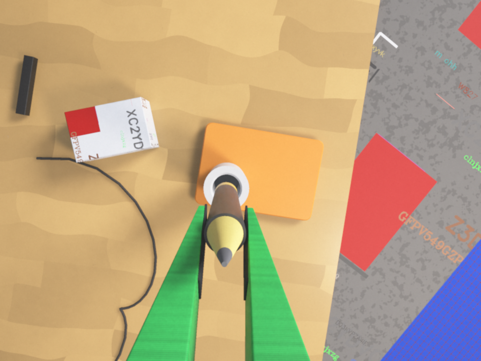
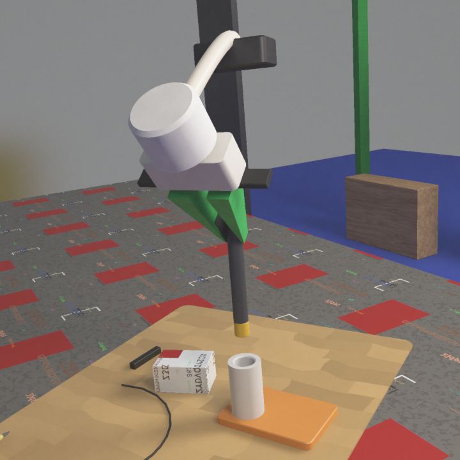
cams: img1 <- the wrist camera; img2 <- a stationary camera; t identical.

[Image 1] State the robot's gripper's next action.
It's lined up and straight, so slide it straight in.
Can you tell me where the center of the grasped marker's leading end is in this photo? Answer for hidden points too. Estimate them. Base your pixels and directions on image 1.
[226, 193]
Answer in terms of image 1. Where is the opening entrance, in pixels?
[226, 188]
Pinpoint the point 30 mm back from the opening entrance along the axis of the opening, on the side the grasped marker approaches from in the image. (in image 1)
[226, 194]
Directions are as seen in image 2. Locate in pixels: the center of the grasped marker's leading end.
[242, 334]
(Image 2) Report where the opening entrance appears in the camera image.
[244, 360]
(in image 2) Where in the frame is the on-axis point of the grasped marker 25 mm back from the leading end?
[240, 309]
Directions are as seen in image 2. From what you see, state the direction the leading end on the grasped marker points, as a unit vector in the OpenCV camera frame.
[0.07, 0.96, 0.26]
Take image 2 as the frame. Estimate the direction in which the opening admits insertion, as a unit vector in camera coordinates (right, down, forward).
[0.08, 0.96, 0.26]
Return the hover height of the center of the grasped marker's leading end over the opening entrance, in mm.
26.7
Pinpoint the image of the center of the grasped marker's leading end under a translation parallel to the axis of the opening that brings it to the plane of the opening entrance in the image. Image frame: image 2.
[244, 360]
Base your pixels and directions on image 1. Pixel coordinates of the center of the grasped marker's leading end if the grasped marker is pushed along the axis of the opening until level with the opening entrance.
[226, 188]
